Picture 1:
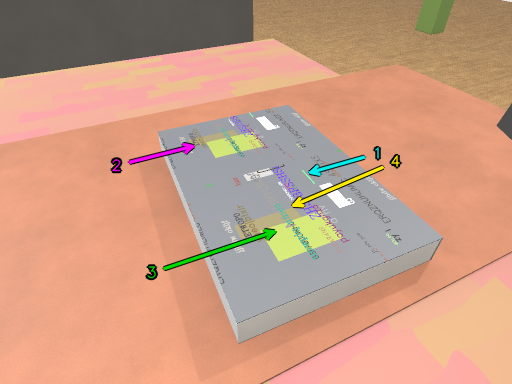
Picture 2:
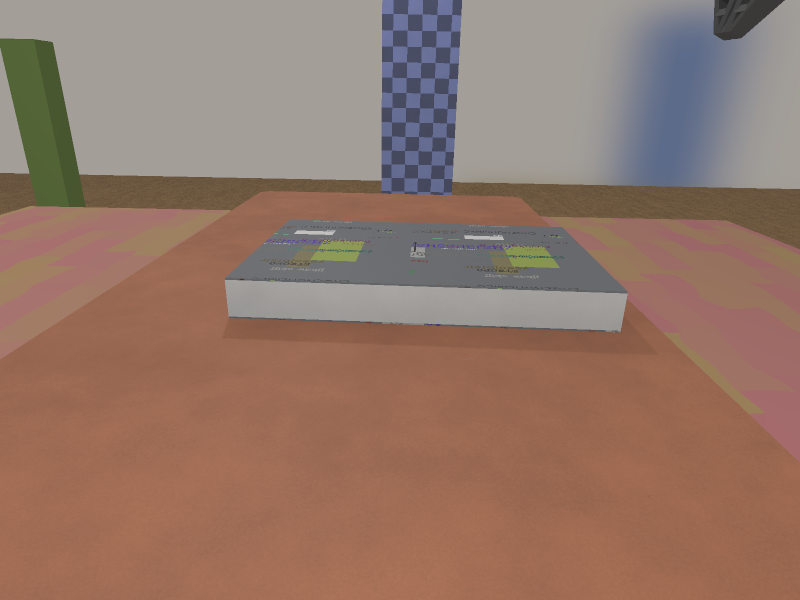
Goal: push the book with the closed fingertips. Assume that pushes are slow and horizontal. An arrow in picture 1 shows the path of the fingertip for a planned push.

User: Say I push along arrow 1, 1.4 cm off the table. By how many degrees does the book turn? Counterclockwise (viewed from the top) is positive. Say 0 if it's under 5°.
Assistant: 0

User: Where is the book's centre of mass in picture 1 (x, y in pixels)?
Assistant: (271, 185)
